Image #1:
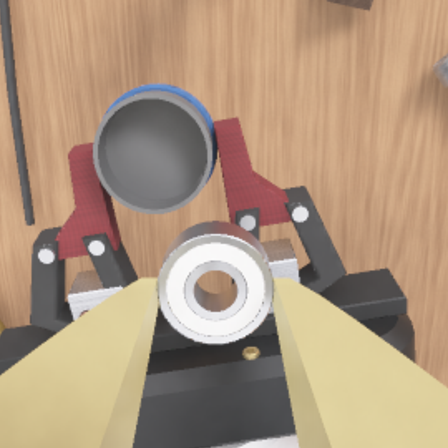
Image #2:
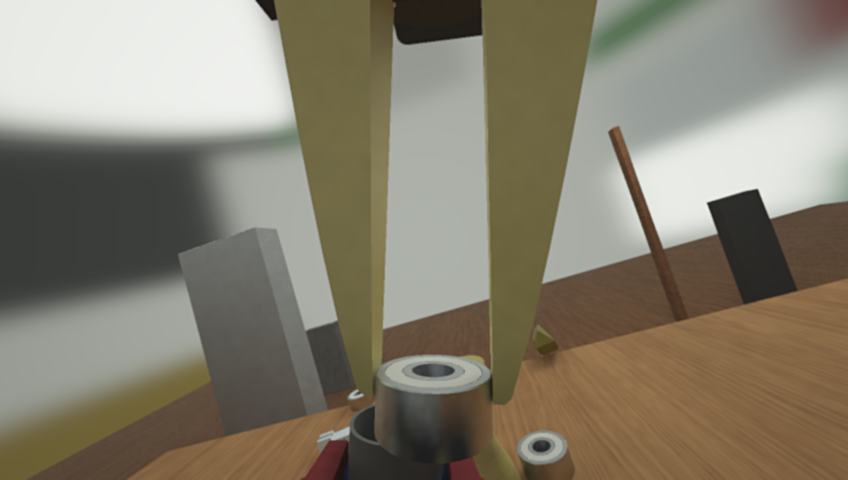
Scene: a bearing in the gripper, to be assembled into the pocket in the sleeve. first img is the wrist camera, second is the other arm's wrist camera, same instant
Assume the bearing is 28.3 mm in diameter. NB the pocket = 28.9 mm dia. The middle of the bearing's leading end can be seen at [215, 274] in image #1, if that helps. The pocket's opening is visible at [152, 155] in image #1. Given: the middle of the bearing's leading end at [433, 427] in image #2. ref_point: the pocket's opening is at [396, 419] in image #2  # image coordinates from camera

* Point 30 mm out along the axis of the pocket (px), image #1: [140, 175]
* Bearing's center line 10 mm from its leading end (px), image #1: [215, 286]
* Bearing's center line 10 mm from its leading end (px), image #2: [433, 384]
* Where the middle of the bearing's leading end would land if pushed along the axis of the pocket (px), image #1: [215, 260]
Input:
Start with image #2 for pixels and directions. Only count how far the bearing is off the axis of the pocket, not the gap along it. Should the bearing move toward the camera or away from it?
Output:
away
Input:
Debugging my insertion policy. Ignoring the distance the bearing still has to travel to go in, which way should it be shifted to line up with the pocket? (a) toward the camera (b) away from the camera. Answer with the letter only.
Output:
b
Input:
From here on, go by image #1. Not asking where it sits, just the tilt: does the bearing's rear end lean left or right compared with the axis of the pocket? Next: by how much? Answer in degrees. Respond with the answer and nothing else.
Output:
0.0°
